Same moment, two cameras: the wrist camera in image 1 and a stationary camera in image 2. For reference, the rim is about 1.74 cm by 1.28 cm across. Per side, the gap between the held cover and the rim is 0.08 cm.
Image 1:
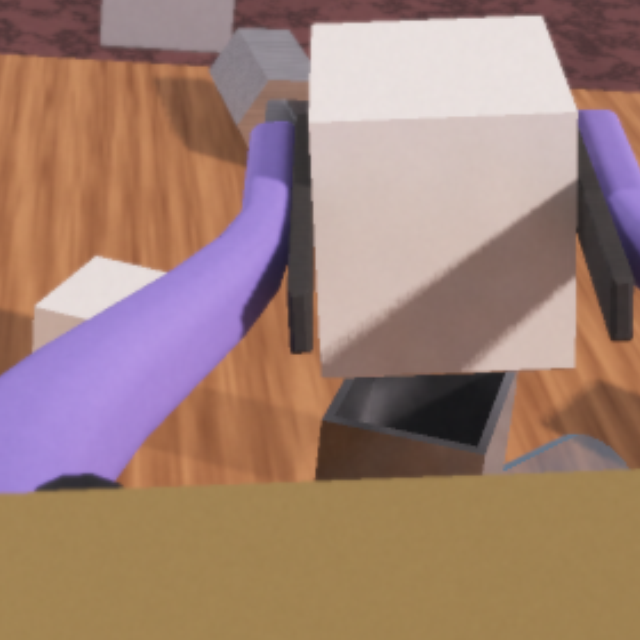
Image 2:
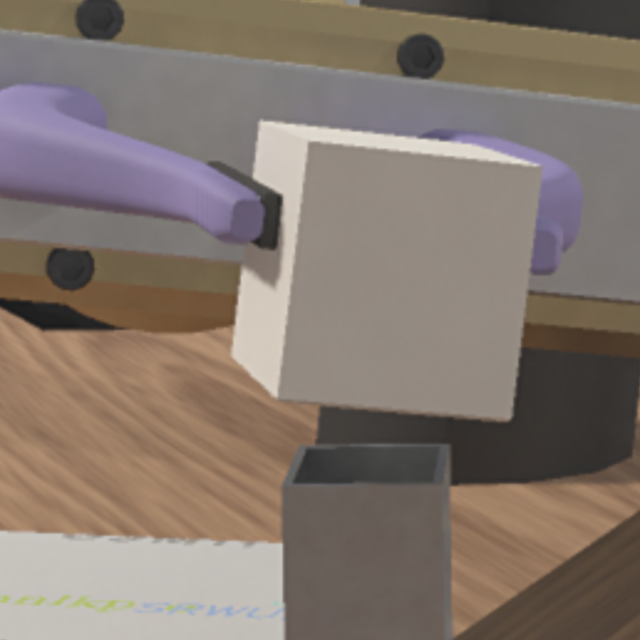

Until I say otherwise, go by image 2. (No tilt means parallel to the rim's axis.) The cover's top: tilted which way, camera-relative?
Away from the camera.
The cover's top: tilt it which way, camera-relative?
Toward the camera.
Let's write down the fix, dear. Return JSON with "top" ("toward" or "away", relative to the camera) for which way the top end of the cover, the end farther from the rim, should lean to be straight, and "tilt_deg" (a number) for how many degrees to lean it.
{"top": "toward", "tilt_deg": 2}
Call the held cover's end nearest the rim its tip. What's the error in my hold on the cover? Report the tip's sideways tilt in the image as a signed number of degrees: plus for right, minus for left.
-8°
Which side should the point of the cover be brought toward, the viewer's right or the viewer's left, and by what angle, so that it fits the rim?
The viewer's right, 8°
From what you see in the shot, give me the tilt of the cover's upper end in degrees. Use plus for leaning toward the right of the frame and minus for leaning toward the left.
8°
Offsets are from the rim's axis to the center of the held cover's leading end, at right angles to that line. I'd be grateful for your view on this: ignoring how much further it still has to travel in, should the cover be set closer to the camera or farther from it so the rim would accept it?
farther
